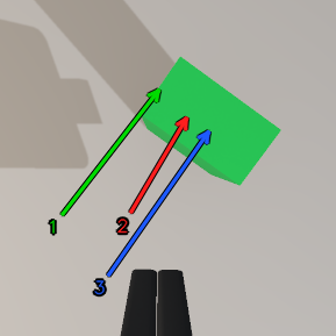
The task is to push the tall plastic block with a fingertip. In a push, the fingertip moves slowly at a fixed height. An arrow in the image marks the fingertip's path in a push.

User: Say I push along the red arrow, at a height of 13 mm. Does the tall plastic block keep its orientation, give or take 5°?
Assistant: No
